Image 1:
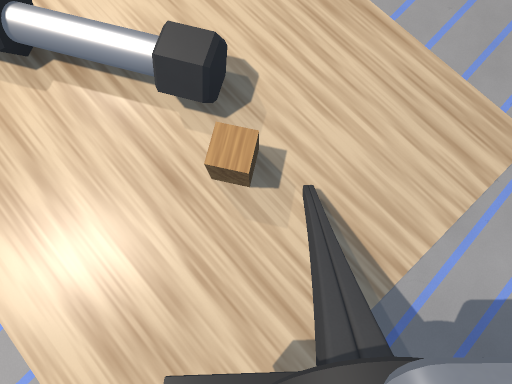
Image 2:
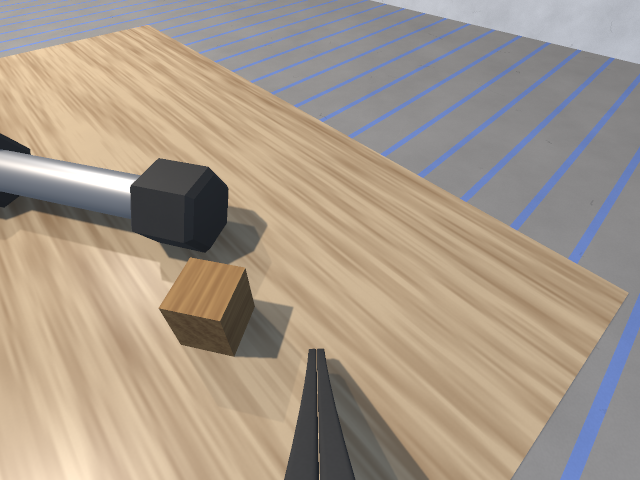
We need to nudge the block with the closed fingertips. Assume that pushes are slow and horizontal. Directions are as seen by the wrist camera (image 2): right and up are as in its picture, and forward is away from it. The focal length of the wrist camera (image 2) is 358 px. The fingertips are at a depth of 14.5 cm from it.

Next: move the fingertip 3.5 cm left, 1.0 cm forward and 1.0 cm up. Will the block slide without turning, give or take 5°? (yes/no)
yes

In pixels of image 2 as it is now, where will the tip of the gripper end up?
(235, 323)

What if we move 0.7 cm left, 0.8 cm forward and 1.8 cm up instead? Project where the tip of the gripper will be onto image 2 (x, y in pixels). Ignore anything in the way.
(299, 305)

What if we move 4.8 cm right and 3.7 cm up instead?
(435, 262)

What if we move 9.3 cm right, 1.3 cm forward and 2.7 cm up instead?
(528, 284)
